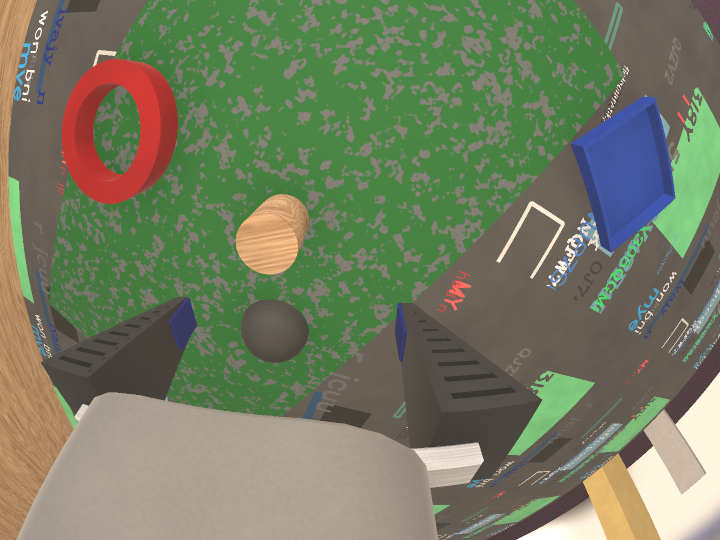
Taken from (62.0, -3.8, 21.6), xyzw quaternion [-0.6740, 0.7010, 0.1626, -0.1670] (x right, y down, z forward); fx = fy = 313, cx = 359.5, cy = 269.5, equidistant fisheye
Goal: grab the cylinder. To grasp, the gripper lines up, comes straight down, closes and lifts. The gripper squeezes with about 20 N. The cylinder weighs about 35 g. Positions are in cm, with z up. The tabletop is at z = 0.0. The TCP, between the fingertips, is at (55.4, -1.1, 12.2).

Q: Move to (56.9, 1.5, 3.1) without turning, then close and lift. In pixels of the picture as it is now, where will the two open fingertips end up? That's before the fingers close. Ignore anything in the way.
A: (216, 213) and (337, 212)

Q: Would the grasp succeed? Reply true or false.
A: true

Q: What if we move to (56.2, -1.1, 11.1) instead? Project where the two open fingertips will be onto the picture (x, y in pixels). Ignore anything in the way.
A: (200, 280) and (393, 284)

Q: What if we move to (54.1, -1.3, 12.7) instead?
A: (202, 345) and (401, 353)

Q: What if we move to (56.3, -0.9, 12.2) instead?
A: (183, 291) and (392, 297)
